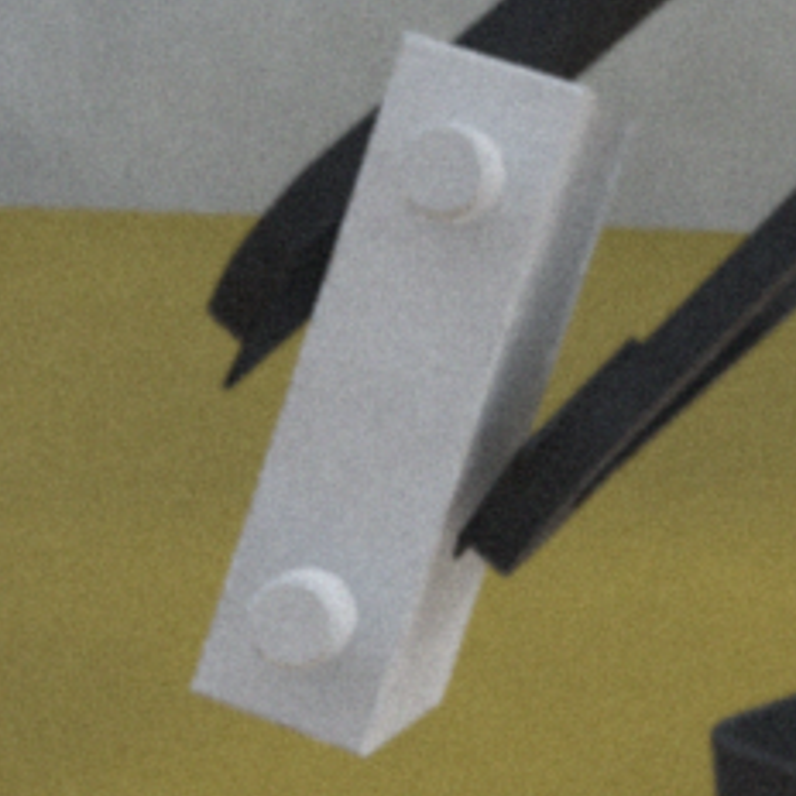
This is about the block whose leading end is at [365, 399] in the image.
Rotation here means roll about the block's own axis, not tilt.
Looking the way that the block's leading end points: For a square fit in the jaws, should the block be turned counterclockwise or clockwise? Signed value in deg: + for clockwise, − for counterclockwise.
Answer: -22.2
